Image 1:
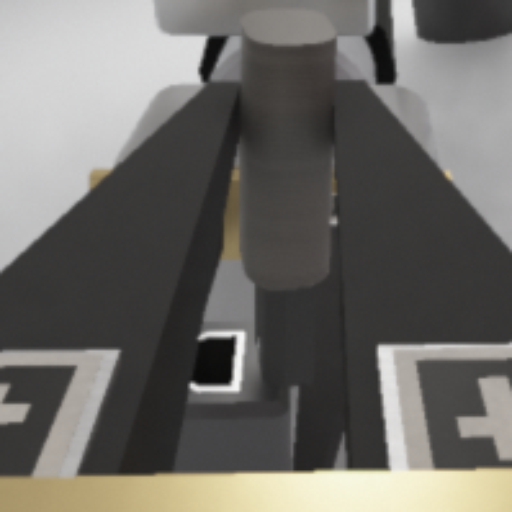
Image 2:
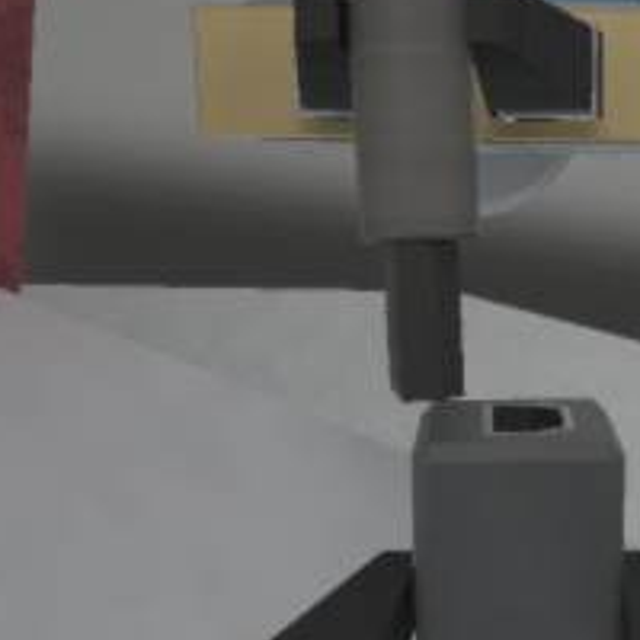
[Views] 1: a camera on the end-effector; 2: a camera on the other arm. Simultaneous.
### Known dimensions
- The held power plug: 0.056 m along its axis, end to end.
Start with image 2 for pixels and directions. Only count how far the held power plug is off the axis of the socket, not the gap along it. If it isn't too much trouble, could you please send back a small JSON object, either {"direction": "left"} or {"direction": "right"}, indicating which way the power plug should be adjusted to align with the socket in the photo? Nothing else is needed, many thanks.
{"direction": "right"}

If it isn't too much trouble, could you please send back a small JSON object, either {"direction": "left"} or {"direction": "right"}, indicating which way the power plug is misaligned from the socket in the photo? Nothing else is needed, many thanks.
{"direction": "left"}

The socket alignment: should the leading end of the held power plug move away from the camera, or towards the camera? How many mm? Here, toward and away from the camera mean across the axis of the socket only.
4 mm towards

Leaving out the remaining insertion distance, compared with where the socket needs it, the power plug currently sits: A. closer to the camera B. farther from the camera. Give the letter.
B

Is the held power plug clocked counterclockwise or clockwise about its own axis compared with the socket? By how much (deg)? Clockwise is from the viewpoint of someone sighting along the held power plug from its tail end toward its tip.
10° counterclockwise

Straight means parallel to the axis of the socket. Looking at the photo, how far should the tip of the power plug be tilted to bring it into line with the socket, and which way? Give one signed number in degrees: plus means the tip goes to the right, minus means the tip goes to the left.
-2°

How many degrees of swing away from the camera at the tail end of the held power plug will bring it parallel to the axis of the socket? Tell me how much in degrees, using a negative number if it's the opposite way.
-4

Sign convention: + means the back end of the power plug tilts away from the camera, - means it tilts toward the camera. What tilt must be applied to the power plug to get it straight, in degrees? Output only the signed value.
-4
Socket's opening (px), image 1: (210, 360)
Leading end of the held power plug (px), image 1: (281, 359)
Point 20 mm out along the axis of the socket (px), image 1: (207, 248)
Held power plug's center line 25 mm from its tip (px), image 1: (284, 220)
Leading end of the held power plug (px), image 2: (427, 393)
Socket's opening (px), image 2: (527, 418)
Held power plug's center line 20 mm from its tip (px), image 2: (418, 223)
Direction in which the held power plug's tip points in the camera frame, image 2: [0.03, 0.99, 0.16]
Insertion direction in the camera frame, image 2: [0.00, 0.97, 0.23]
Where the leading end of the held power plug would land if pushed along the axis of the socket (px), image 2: (427, 412)
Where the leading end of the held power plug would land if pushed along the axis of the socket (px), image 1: (281, 372)
